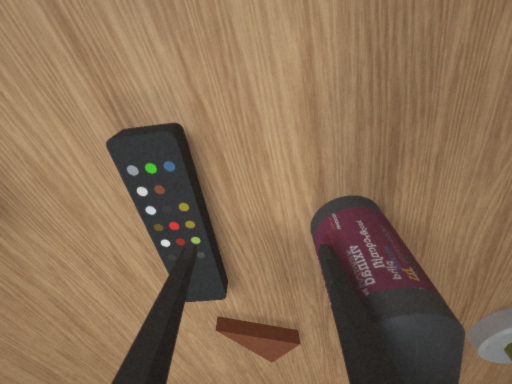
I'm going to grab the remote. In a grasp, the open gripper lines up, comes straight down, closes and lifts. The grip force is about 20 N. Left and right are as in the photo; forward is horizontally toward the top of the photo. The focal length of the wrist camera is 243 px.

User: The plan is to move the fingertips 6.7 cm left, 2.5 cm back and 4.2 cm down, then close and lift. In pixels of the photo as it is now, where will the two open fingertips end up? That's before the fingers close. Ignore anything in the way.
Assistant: (128, 231) and (219, 231)

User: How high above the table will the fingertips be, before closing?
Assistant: 0.7 cm

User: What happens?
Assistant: It's held firmly, and lifts cleanly.
